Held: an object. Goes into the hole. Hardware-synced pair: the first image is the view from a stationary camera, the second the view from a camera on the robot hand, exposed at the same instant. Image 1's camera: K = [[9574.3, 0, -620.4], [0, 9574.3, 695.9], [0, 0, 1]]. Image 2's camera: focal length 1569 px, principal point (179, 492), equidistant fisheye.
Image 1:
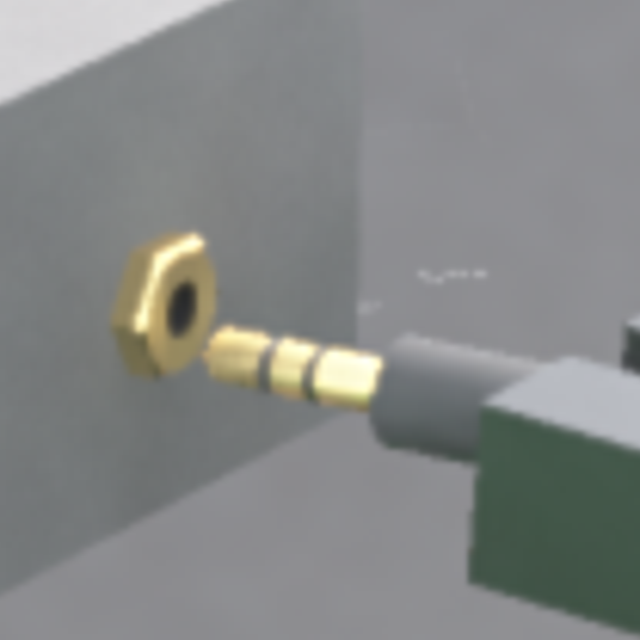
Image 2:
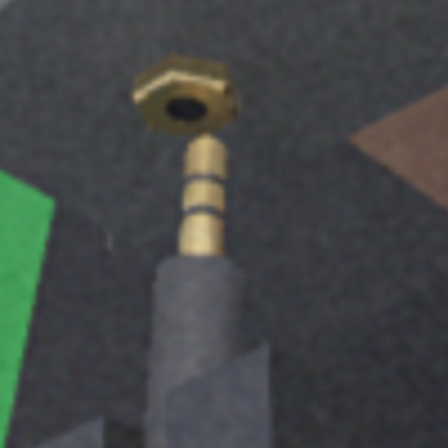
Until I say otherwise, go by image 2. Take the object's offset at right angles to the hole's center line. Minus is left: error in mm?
2.0 mm
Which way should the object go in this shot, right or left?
It should go left.
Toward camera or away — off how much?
1.7 mm away from the camera.
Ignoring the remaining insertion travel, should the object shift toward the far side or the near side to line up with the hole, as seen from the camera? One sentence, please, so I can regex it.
It should shift toward the near side.
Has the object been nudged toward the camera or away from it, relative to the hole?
Away from it
